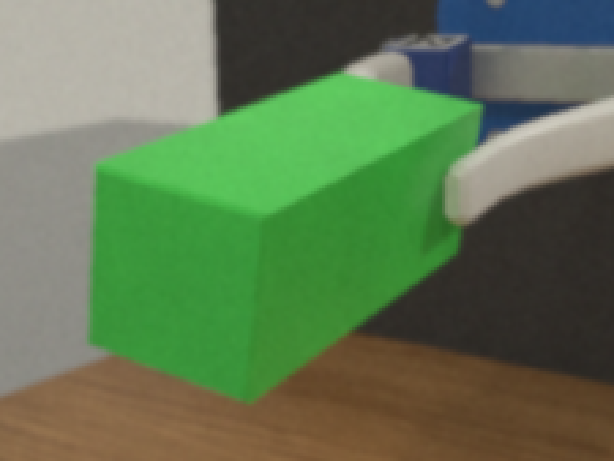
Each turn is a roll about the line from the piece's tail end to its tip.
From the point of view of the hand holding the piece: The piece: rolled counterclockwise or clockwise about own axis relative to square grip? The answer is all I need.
counterclockwise
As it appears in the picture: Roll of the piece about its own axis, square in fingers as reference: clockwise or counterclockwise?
clockwise
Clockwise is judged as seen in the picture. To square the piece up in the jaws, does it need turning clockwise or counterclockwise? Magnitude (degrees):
counterclockwise, 10 degrees
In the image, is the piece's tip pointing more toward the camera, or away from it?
toward
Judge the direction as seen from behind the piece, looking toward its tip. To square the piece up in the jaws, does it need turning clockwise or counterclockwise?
clockwise
